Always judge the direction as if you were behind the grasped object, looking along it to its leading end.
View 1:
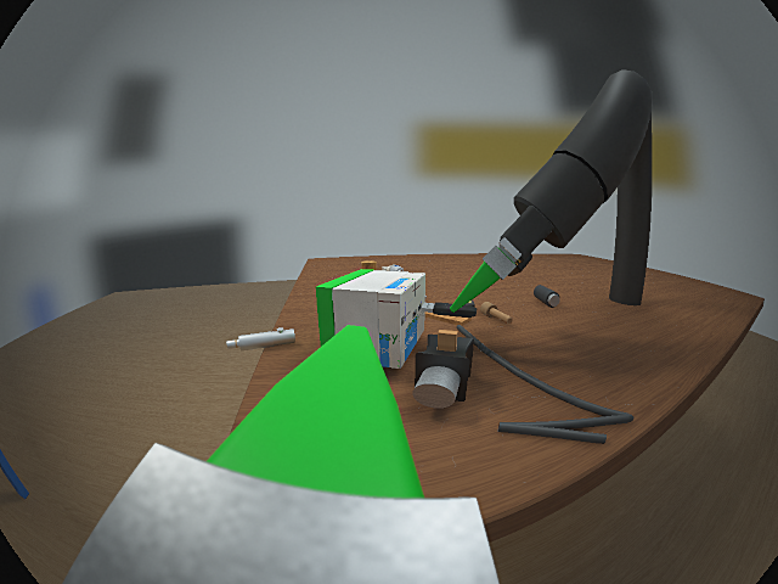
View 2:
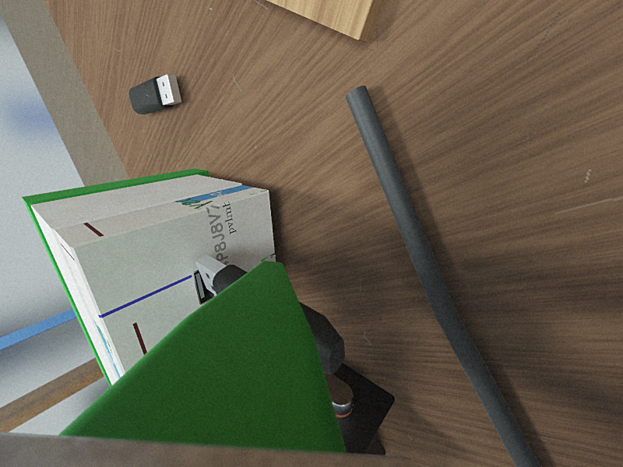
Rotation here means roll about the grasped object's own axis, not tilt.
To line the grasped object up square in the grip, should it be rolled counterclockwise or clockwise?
Clockwise

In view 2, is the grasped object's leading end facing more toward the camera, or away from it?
Away
